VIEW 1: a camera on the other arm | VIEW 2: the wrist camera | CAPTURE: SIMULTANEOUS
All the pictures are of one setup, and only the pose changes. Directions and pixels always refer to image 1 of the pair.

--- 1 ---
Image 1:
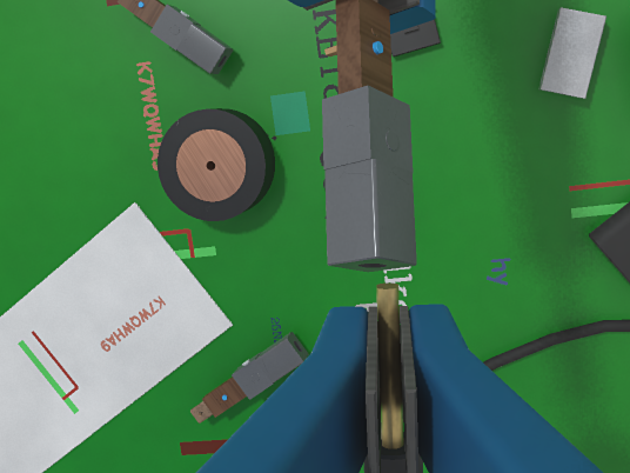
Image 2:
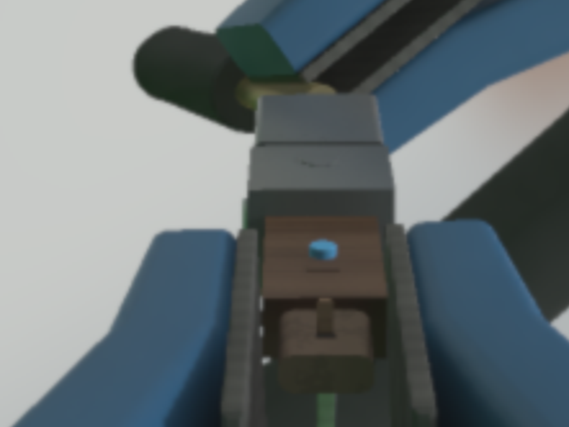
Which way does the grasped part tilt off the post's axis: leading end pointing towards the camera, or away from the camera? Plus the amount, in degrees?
19° towards

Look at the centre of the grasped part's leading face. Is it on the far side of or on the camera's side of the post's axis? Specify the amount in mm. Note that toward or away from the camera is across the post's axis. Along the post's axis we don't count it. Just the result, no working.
3.3 mm to the far side
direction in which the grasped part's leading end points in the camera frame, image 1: [0.03, 0.98, -0.20]

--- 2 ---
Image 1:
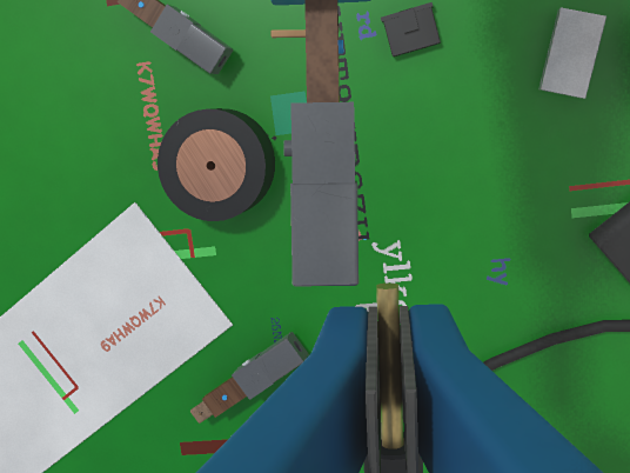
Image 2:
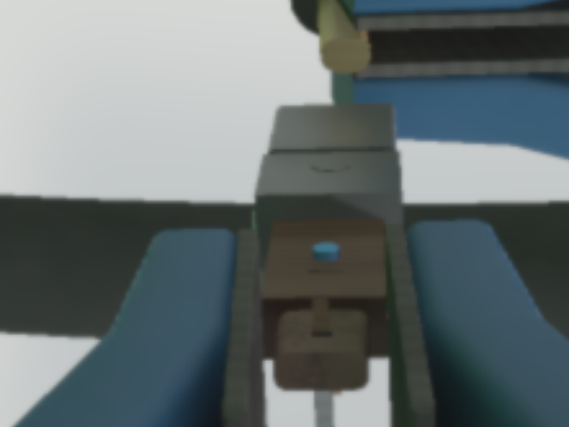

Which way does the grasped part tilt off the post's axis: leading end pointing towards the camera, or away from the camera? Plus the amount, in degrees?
2° towards

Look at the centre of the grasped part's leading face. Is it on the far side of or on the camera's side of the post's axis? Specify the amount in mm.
1.5 mm to the far side
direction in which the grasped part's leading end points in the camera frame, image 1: [0.01, 1.00, 0.08]

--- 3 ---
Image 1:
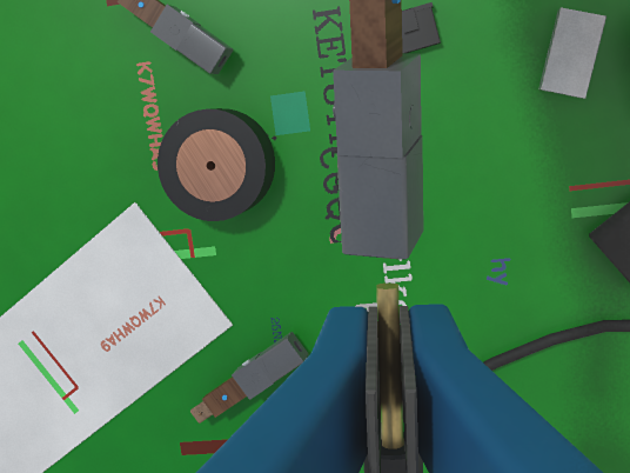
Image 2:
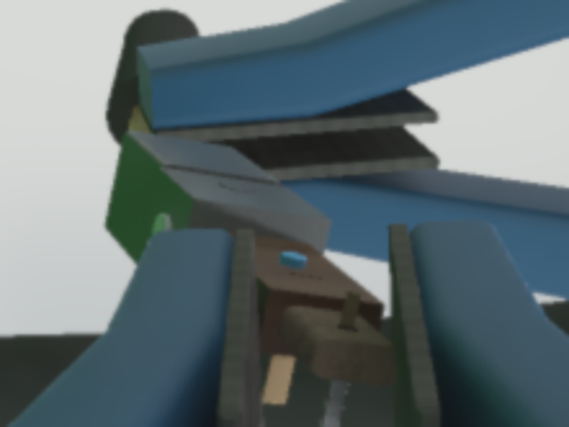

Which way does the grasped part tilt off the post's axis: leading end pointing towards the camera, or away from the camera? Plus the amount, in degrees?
15° away

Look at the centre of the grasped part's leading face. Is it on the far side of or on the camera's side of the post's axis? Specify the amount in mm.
3.3 mm to the camera's side
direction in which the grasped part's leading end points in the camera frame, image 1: [0.05, 0.92, 0.38]

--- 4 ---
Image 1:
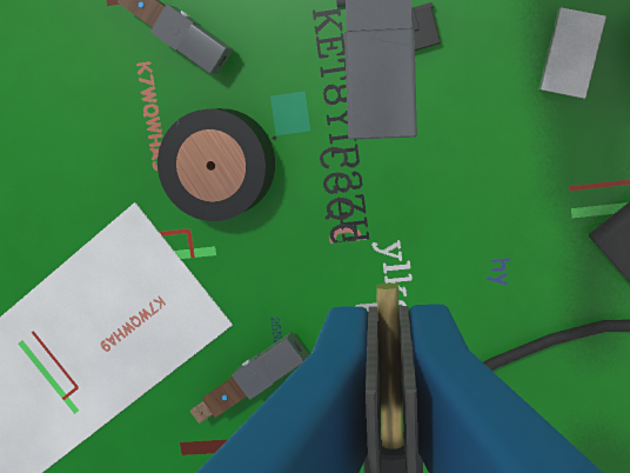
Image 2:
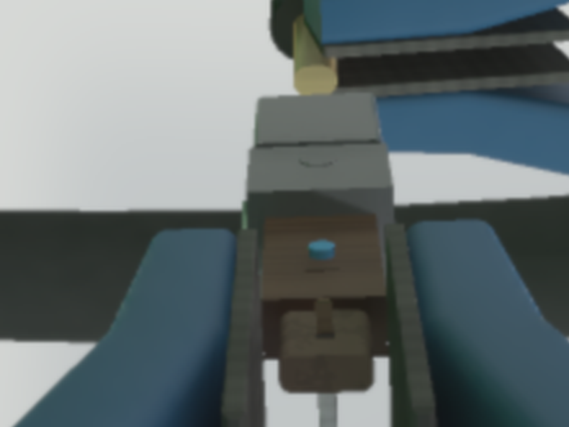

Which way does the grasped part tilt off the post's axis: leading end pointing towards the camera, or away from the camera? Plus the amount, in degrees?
0°

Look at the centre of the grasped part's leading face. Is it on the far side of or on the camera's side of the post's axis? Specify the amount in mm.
0.0 mm
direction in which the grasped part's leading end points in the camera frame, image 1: [0.04, 0.99, 0.12]
